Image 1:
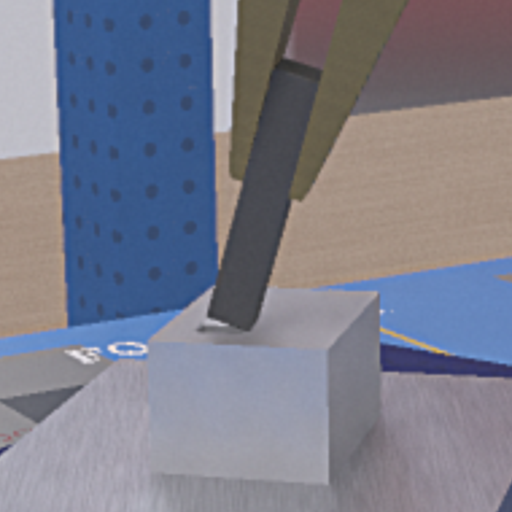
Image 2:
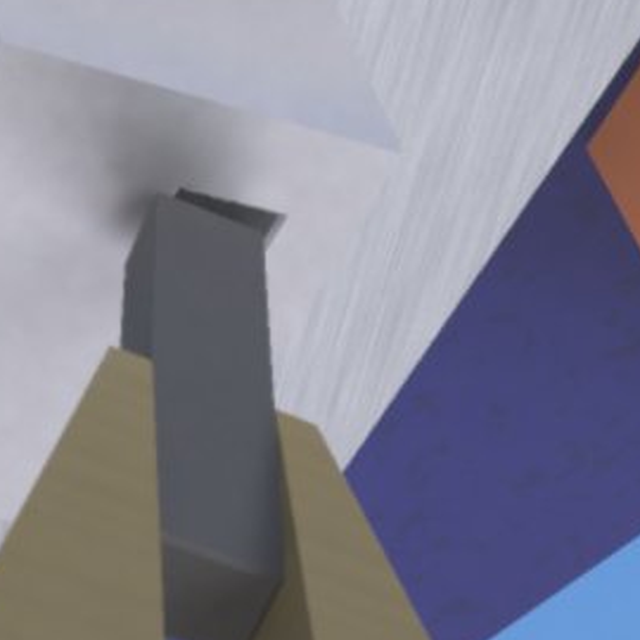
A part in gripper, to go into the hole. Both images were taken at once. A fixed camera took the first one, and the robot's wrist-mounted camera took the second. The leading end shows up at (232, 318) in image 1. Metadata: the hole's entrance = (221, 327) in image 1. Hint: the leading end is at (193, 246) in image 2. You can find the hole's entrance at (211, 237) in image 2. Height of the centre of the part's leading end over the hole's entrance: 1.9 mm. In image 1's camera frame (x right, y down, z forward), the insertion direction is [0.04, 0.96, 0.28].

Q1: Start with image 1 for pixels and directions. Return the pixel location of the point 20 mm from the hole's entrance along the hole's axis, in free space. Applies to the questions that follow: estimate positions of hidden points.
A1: (218, 218)
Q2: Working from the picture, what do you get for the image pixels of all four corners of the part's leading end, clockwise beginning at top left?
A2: (215, 303), (258, 319), (249, 333), (205, 318)
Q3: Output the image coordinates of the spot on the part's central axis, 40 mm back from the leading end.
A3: (287, 119)
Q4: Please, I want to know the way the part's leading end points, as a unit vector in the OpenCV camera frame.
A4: [-0.22, 0.83, 0.52]
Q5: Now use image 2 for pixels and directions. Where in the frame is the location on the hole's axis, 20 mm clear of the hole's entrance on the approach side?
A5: (275, 421)
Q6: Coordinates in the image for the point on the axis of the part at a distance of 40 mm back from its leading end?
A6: (193, 515)
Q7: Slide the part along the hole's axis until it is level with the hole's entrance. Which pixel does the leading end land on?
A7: (188, 230)
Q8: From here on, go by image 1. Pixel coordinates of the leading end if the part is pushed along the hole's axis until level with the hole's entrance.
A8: (232, 328)
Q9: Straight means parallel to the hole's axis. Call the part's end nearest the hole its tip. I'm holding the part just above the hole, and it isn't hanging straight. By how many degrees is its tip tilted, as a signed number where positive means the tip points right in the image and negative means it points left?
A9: -15°
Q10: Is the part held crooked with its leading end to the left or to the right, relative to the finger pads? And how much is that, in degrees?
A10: 0°
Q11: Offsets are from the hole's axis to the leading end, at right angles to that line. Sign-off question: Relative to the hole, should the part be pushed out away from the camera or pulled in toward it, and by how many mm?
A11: Out away from the camera, 0.7 mm
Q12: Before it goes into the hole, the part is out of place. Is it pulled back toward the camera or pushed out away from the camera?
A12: Pulled back
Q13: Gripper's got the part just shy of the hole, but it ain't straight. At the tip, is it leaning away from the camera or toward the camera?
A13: Away
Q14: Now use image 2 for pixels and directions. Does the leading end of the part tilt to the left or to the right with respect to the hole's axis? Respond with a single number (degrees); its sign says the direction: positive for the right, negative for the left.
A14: +7
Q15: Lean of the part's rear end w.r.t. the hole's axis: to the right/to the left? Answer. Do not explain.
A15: Left
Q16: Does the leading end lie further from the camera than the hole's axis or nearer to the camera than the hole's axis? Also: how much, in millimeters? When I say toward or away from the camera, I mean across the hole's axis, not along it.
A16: Nearer, 1.4 mm
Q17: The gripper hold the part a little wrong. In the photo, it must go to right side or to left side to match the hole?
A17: Right side
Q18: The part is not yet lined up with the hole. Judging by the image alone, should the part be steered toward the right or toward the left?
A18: Toward the right
